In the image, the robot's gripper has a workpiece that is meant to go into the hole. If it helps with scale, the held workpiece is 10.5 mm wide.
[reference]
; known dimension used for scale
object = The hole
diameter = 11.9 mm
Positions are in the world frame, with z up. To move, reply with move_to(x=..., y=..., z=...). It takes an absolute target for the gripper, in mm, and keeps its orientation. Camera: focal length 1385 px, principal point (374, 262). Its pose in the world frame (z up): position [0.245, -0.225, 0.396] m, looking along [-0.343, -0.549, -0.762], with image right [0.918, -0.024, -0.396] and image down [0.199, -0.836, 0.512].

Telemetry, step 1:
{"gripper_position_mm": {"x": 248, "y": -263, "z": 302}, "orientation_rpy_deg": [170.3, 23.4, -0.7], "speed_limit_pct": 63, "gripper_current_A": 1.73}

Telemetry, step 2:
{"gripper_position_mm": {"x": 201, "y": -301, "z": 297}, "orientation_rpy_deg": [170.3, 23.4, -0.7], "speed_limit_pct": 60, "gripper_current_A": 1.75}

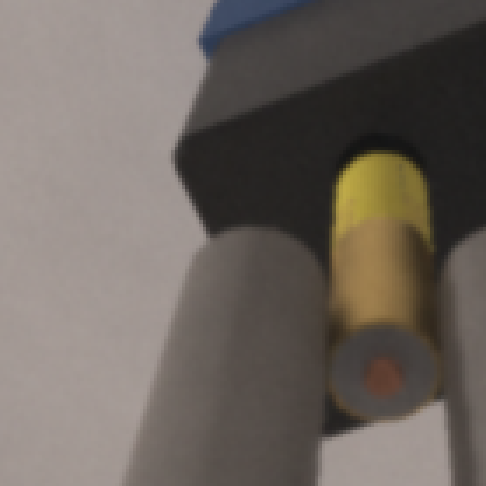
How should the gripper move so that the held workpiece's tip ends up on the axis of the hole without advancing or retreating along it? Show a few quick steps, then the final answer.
Now at {"x": 201, "y": -301, "z": 297}
Move by {"x": 0, "y": -3, "z": 1}
x: 201 + 0 = 201
y: -301 - 3 = -304
z: 297 + 1 = 298
Answer: move_to(x=201, y=-304, z=298)
